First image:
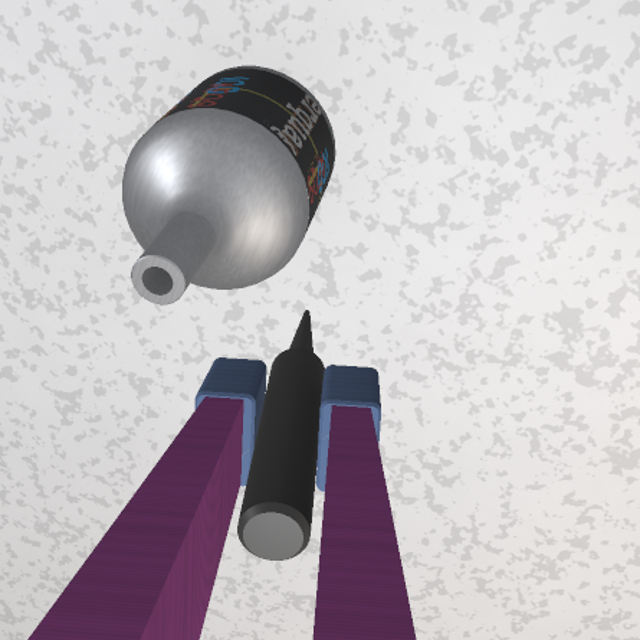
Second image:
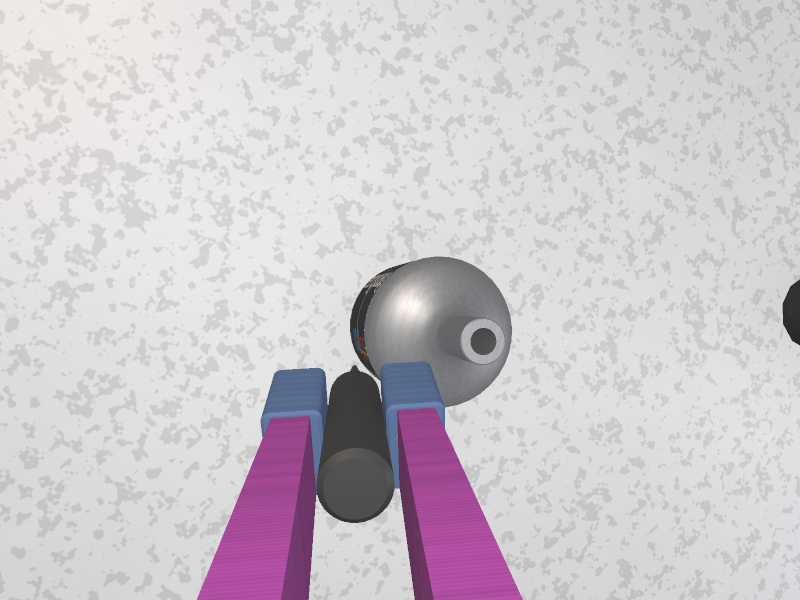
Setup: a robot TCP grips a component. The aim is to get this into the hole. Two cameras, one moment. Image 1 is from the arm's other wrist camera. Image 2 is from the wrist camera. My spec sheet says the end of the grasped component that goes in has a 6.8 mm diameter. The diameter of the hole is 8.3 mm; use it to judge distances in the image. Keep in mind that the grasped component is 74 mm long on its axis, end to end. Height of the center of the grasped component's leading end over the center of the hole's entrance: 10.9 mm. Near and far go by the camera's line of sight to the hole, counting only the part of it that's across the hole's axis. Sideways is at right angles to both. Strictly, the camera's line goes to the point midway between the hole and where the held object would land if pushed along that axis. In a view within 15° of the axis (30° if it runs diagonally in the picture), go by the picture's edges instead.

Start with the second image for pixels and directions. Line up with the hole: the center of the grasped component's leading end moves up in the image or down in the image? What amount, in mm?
6 mm up
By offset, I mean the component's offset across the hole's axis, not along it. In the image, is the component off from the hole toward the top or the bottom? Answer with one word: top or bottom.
bottom
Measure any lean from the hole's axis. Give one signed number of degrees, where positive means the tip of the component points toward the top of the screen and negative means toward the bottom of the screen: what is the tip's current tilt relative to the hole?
6
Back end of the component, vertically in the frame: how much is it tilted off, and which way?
6°, down
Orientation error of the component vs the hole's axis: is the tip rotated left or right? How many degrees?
7° right
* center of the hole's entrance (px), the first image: [157, 281]
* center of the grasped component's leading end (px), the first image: [307, 312]
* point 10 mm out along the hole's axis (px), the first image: [142, 301]
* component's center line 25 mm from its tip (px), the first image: [298, 367]
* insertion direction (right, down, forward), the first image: [0.18, -0.46, 0.87]
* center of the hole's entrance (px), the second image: [483, 341]
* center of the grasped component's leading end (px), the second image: [354, 367]
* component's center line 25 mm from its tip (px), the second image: [354, 392]
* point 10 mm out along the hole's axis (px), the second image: [495, 344]
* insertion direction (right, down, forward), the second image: [-0.20, 0.00, 0.98]
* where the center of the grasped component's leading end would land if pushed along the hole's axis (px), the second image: [350, 363]
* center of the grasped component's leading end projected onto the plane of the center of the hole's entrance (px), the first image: [315, 289]
